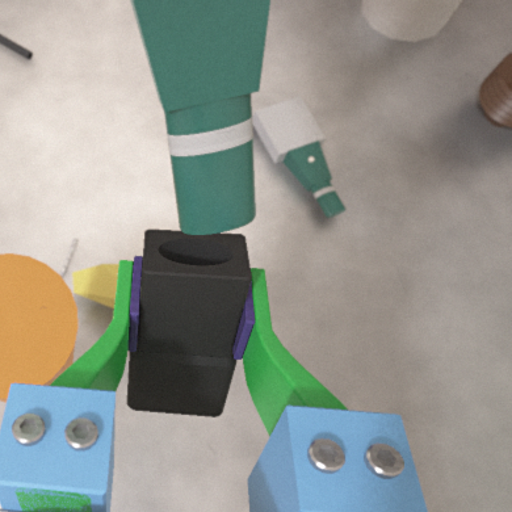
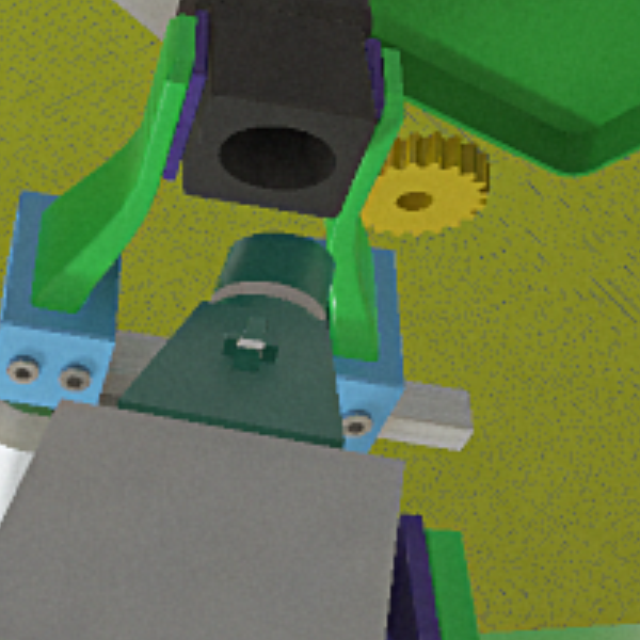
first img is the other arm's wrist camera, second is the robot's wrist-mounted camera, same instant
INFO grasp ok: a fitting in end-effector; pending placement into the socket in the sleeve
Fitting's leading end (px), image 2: (282, 258)
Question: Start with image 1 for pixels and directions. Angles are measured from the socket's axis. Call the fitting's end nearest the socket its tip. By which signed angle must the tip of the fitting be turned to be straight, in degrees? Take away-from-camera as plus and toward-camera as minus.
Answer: +6°
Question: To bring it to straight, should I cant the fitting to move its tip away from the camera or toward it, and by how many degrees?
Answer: Tip away from the camera, 6°
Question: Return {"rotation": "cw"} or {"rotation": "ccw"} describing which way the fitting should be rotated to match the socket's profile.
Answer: {"rotation": "cw"}
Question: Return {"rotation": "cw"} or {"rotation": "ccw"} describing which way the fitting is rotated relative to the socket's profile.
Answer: {"rotation": "ccw"}
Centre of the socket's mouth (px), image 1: (195, 251)
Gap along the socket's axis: 1.13 cm
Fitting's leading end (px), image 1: (217, 223)
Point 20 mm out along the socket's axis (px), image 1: (210, 159)
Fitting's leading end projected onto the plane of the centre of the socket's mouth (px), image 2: (278, 206)
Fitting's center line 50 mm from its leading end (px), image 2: (217, 478)
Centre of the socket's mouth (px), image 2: (277, 158)
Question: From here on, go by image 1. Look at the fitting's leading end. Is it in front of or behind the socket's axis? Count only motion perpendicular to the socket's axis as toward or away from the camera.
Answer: In front
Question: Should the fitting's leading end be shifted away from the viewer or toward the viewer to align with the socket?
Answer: Away
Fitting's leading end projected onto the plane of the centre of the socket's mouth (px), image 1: (208, 273)
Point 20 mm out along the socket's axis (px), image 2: (284, 253)
